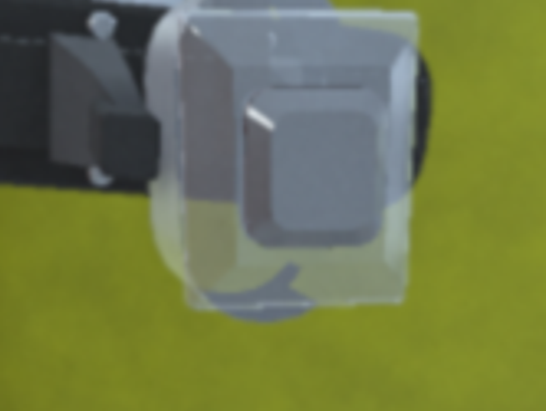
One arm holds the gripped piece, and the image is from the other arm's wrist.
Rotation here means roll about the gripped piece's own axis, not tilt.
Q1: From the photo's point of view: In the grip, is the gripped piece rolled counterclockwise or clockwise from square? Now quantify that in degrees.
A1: Counterclockwise, 4.7°

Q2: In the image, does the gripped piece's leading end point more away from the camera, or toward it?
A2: Toward

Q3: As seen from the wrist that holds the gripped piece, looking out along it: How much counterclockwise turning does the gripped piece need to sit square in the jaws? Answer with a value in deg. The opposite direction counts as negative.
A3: 4.7
